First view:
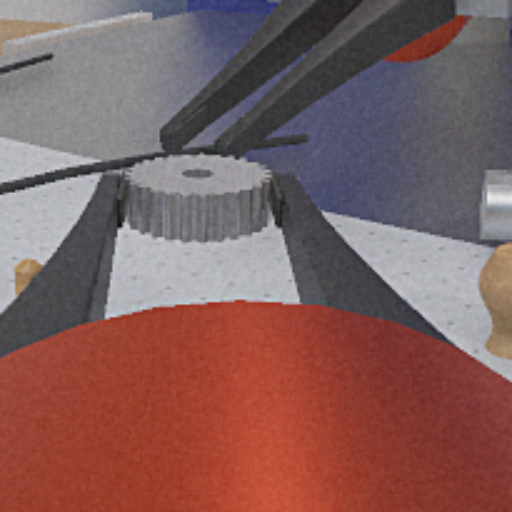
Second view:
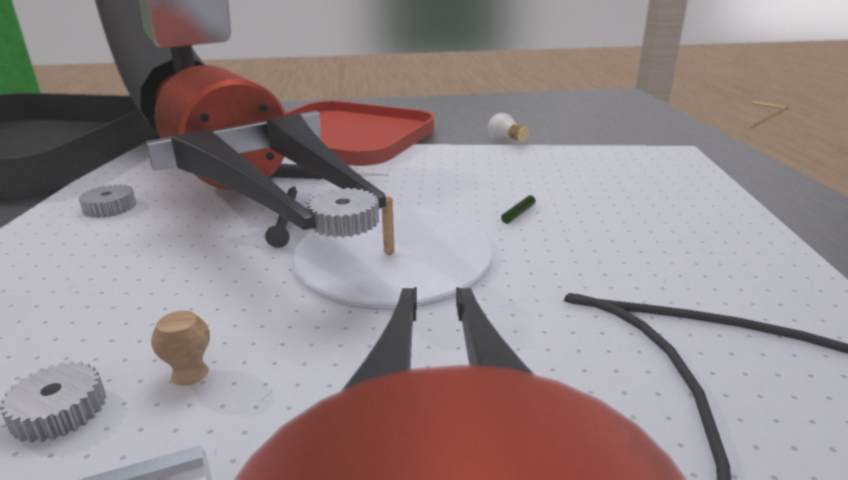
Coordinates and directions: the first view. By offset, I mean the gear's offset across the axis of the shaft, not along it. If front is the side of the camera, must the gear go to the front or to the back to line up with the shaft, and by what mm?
To the front, 15 mm.
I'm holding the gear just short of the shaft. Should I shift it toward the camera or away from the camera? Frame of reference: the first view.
I should shift it toward the camera.
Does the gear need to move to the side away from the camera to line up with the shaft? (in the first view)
No
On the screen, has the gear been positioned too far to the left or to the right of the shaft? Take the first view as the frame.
It has been positioned too far to the right.
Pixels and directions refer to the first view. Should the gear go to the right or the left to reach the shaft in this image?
The left
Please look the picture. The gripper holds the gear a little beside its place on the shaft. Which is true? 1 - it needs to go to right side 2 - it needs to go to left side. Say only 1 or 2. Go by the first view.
2
